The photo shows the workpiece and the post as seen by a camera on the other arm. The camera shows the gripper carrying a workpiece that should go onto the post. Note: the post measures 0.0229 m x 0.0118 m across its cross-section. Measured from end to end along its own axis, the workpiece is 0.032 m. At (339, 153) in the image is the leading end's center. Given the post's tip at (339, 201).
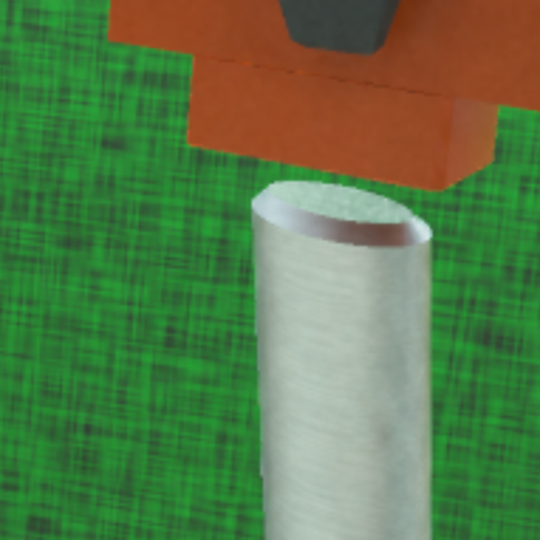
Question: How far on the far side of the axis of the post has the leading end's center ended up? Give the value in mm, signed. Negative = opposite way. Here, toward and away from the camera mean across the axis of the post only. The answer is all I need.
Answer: -11
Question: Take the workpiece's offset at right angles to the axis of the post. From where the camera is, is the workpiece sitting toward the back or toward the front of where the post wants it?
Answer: front
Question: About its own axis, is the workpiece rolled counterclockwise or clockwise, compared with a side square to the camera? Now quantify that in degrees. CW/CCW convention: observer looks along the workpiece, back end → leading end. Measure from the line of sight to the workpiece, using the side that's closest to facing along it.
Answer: Clockwise, 21°
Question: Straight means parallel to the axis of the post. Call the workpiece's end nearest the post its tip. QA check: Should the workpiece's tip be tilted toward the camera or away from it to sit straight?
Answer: The tip should be tilted 12° away from the camera.
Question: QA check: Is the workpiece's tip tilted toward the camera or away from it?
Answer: The tip is tilted 12° toward the camera.
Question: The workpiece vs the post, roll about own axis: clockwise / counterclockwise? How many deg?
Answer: Counterclockwise, 7°
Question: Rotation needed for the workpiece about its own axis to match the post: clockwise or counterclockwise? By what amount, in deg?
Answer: Clockwise, 7°
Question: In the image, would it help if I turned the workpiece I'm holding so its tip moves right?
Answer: Yes
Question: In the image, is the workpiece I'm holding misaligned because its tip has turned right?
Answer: No
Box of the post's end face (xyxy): [267, 180, 414, 223]
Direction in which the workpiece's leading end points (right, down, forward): [-0.07, 0.98, 0.20]
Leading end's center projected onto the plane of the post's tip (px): (341, 245)
